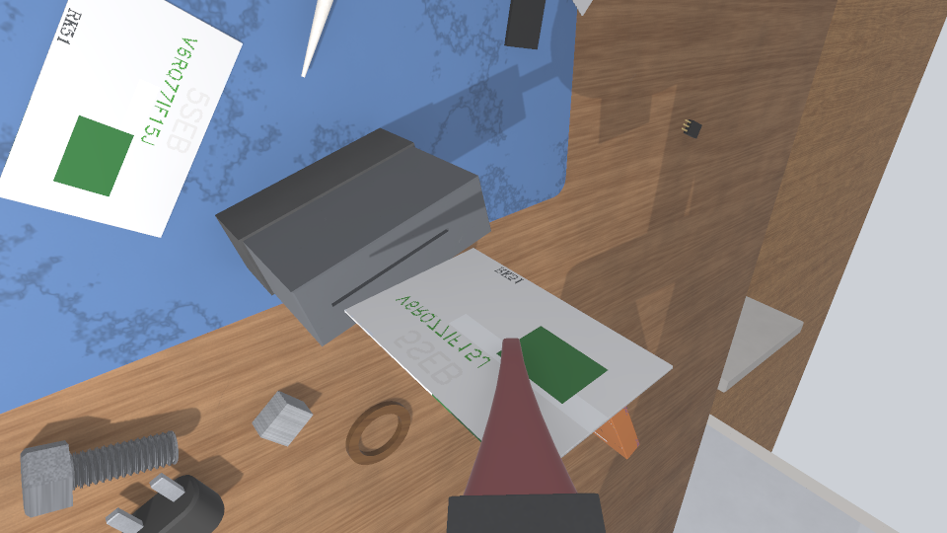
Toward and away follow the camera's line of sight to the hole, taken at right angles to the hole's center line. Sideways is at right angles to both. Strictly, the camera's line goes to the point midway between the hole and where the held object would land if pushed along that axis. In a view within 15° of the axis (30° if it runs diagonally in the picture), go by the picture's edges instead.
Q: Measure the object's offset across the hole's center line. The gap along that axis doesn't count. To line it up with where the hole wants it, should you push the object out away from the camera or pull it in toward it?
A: Push out

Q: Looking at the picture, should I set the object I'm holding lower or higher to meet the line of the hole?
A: lower

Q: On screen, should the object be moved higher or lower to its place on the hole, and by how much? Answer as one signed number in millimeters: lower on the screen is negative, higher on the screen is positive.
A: -0.8 mm

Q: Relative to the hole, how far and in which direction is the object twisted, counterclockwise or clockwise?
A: It's twisted 10° clockwise.

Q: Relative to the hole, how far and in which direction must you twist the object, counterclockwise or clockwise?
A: Twist it 10° counterclockwise.

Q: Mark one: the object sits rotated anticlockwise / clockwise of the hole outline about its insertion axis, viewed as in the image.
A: clockwise
